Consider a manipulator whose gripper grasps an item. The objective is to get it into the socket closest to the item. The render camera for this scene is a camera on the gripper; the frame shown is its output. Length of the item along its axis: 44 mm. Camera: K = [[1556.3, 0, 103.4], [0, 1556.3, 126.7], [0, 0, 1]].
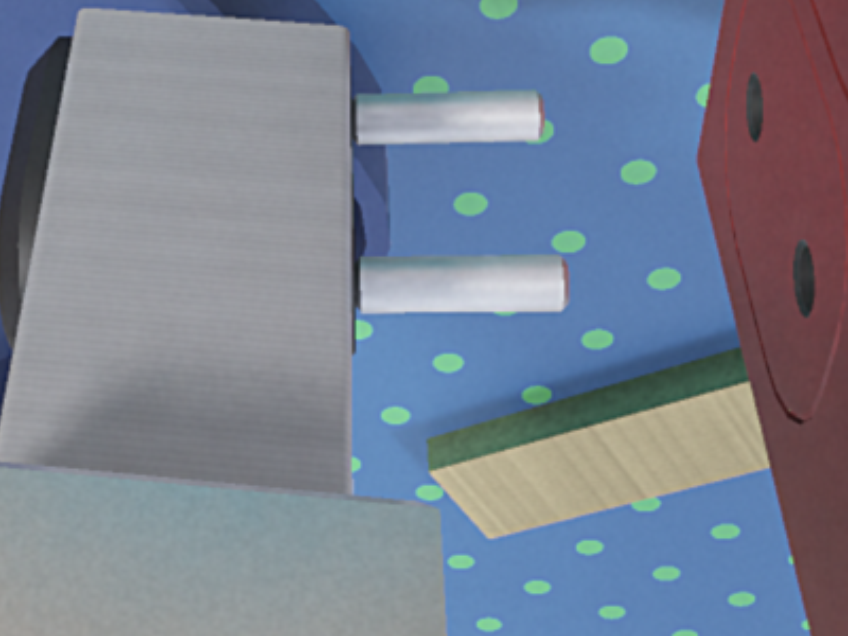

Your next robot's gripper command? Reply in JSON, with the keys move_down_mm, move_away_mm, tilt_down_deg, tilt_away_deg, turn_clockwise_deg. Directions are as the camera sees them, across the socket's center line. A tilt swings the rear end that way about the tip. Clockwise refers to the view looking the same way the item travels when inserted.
{"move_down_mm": -0.2, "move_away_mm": 0.1, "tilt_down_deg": 0, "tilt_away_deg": 0, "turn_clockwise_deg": 0}
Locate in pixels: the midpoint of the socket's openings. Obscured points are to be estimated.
(777, 188)
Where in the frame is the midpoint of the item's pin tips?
(553, 194)
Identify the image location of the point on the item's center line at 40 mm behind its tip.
(72, 202)
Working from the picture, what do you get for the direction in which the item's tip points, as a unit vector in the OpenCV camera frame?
[0.99, -0.03, -0.17]
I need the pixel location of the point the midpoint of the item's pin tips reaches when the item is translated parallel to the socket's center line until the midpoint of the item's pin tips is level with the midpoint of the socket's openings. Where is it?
(778, 190)
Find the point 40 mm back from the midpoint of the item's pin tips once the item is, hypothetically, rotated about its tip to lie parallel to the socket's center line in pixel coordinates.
(72, 202)
